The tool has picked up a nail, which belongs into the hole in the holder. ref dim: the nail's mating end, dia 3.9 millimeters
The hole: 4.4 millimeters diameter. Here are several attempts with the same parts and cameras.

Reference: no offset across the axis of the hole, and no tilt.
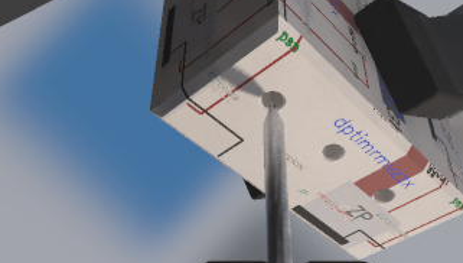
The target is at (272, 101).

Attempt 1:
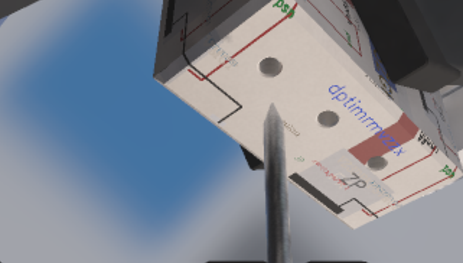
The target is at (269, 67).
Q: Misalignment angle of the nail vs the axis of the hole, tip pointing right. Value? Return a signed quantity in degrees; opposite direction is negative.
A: 0
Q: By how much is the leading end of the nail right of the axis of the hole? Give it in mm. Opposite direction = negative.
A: 0
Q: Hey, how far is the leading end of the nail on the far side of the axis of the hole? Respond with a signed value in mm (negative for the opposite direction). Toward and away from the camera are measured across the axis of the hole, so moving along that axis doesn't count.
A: 0
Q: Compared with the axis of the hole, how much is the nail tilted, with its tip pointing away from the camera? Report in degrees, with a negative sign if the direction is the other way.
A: 0
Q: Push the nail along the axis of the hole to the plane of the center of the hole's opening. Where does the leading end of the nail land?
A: (270, 67)
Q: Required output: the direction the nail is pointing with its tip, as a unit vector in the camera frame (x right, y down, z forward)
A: [0.00, -0.78, 0.63]

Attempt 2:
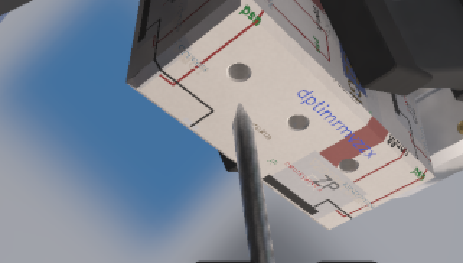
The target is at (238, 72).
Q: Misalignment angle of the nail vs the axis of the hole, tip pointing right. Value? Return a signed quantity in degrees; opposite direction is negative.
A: -6
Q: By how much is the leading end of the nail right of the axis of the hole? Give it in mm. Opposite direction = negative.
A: 0
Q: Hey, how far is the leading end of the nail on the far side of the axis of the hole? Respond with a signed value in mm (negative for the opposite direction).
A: -3
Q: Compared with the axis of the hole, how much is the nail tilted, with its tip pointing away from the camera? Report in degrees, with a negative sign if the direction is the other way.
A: 0
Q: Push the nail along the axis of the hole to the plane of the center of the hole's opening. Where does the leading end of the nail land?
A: (239, 61)
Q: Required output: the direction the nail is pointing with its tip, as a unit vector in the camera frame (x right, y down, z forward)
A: [-0.10, -0.78, 0.62]

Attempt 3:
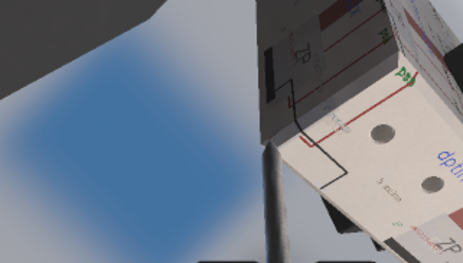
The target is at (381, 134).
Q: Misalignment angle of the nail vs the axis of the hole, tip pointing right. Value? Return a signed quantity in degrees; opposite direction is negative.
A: -2
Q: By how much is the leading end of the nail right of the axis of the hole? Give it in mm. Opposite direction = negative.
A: -22
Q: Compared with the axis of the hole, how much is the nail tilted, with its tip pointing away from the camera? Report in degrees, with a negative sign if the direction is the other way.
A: 7
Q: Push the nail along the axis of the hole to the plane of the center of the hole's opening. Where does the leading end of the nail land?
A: (270, 139)
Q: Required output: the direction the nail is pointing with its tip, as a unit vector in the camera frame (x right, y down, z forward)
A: [0.00, -0.63, 0.77]

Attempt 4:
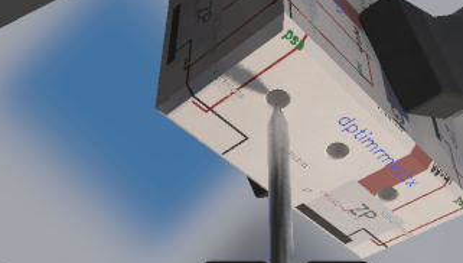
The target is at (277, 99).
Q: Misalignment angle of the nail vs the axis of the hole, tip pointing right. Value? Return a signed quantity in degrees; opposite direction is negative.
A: 1
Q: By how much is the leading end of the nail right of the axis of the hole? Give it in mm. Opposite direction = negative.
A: 0
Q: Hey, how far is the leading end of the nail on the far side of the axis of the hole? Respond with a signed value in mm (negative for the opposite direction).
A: 0
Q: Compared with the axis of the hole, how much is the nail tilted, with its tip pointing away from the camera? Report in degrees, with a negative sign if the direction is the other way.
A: 0
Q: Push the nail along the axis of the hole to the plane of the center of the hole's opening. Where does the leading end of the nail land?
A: (277, 99)
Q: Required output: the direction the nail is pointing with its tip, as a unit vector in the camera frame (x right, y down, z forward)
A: [0.02, -0.78, 0.63]
